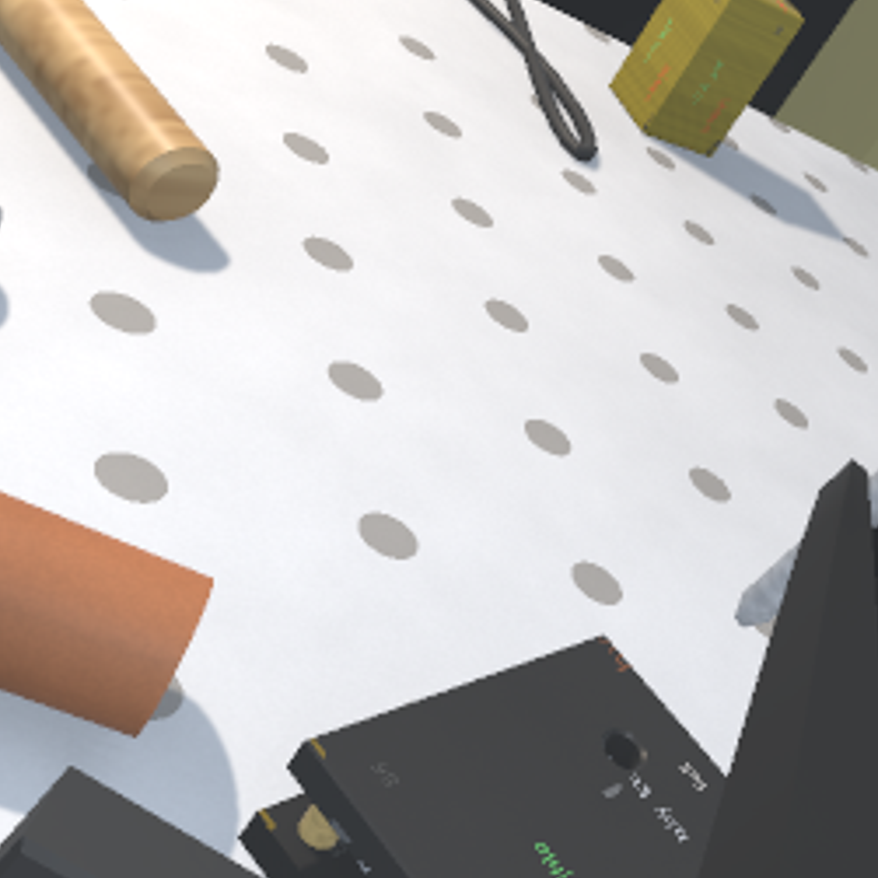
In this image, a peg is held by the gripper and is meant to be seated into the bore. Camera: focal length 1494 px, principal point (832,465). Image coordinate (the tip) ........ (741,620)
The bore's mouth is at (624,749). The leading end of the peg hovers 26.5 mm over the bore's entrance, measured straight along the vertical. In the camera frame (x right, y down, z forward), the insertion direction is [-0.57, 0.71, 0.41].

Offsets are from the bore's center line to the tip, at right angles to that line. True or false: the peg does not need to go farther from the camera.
True
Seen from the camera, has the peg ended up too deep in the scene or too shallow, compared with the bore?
Too deep
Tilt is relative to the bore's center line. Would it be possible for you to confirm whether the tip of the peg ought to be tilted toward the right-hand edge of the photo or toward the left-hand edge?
It ought to be tilted toward the right-hand edge.
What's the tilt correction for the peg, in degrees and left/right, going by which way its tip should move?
8° right
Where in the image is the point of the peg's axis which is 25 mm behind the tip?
(873,501)
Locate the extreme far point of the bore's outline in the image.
(633,738)
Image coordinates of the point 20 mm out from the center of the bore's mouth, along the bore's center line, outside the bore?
(703,652)
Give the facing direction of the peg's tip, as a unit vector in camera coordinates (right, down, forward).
[-0.68, 0.63, 0.38]
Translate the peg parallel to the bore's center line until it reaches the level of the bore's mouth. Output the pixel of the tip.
(635,749)
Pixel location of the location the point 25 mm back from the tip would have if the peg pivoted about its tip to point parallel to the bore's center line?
(852,485)
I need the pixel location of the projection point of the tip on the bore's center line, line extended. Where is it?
(730,619)
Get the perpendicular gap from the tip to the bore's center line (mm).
2 mm
